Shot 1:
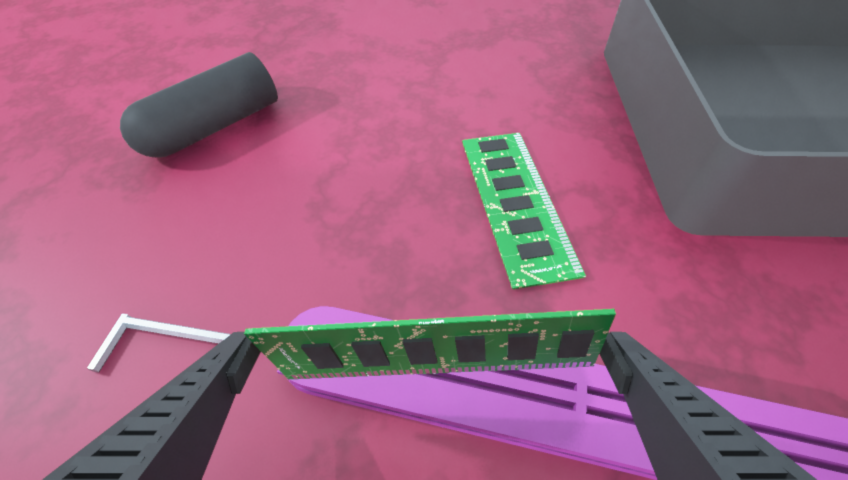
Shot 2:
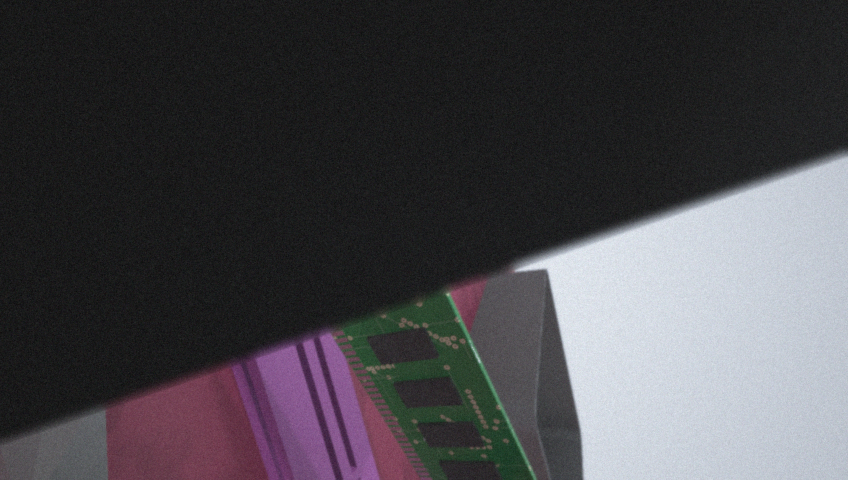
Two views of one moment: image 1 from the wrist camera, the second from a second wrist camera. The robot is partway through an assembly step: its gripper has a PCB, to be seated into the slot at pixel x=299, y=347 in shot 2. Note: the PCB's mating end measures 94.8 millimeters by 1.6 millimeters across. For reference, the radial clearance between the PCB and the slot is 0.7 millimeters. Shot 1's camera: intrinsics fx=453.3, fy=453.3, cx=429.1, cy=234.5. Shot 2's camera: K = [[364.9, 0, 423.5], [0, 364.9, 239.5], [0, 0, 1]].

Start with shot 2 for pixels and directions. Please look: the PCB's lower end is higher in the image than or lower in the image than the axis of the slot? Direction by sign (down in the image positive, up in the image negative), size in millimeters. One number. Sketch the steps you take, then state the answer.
Leading end at (349, 359), slot at (299, 347)
Gap along the axis ≈ 22.0 mm
Pushed straight in, it lands at (283, 359)
Its miss has a component of 12.5 px down in the image
Scale that way ≈ 3.75 px/mm
Offset = 12.5 / 3.75 = 3.3 mm
So: 3.3
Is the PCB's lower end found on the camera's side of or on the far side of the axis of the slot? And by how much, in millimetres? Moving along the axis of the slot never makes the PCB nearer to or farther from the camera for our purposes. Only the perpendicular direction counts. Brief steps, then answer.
Shot 2: leading end at (349, 359), slot at (299, 347)
Shot 1: leading end at (436, 371), slot at (439, 375)
Let g be the gap along the axis, d the offset away from shot 2's camera, and s the offset downward in shot 2
s ≈ 3.3 mm
In shot 2 it looks 11.8 mm out along the axis: 0.72 g + 0.7 d - 0.01 s = 11.8
In shot 1 it looks -1.0 mm across the axis (right is positive): 0.63 d + 0.78 s = -1.0
Solving: g = 22.0 mm, d = -5.7 mm
So: camera's side, 5.7 mm
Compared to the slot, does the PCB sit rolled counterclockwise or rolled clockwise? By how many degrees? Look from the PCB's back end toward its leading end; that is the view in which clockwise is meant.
counterclockwise, 13°
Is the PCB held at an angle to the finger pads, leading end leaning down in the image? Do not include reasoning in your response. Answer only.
yes
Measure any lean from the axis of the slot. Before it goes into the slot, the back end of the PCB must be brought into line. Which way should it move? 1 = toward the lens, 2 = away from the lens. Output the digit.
2
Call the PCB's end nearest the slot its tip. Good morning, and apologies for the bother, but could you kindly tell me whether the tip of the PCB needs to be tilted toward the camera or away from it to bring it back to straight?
Toward
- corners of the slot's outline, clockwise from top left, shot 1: (317, 343), (572, 402), (572, 410), (314, 350)
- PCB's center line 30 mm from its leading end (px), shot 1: (424, 326)
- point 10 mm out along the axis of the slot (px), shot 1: (439, 365)
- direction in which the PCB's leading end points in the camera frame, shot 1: [0.12, 0.62, 0.78]
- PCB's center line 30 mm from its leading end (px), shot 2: (459, 344)
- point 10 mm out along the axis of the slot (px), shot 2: (327, 346)
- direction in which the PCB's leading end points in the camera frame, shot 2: [-0.87, 0.25, 0.43]
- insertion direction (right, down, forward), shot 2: [-0.90, 0.14, 0.42]
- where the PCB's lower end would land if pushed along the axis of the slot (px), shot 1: (435, 393)
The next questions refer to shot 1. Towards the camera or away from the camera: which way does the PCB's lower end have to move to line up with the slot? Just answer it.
away
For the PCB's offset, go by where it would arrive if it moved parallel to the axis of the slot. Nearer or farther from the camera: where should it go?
farther
